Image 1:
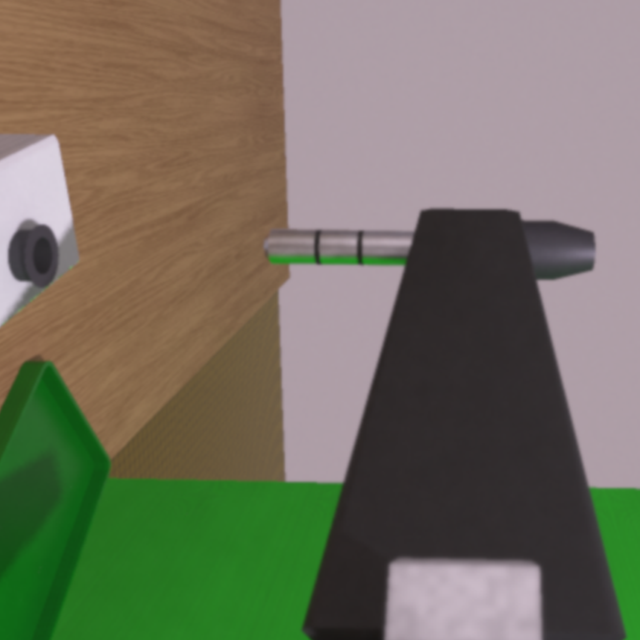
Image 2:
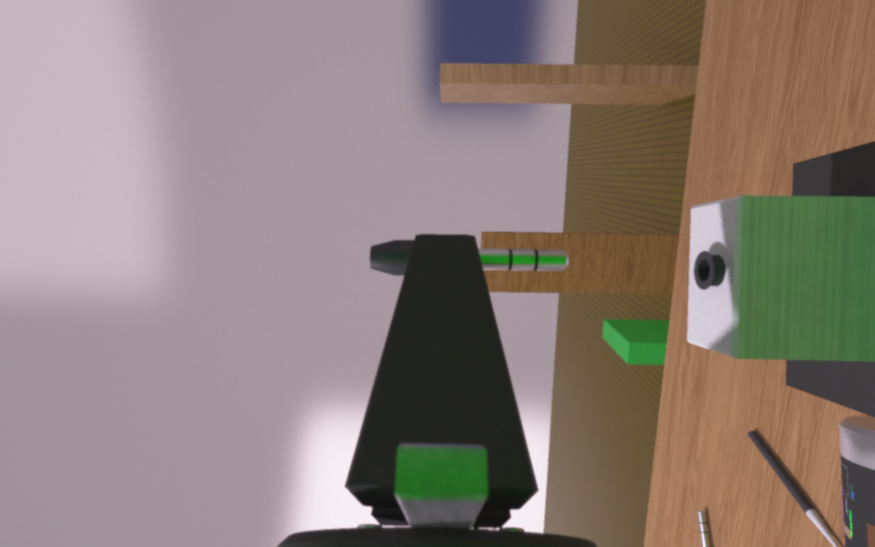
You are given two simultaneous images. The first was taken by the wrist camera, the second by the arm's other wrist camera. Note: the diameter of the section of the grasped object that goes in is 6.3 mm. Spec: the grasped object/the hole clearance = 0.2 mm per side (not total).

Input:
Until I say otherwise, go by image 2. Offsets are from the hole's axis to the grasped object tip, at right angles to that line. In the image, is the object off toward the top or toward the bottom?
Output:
Top
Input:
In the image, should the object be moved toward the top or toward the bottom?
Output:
Bottom
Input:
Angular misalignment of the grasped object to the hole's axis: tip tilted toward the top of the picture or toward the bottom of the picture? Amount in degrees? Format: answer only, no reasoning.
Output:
0°
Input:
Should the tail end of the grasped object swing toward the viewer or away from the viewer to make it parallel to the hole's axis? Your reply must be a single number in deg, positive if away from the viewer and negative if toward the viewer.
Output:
0
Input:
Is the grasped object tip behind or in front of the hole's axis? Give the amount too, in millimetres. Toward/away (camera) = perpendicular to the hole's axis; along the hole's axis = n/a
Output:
behind, 2 mm
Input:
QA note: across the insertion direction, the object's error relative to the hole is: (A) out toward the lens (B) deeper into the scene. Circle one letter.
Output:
B
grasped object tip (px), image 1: (267, 246)
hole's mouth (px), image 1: (42, 255)
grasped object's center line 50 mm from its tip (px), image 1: (546, 250)
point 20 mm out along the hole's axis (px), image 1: (154, 257)
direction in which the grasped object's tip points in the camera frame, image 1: [-1.00, -0.02, 0.01]
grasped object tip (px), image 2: (566, 260)
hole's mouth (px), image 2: (703, 270)
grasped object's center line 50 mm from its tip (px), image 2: (398, 257)
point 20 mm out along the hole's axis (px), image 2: (635, 269)
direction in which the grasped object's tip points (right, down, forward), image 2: [1.00, 0.02, -0.01]
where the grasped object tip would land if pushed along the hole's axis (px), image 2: (701, 262)
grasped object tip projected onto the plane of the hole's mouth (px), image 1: (47, 243)
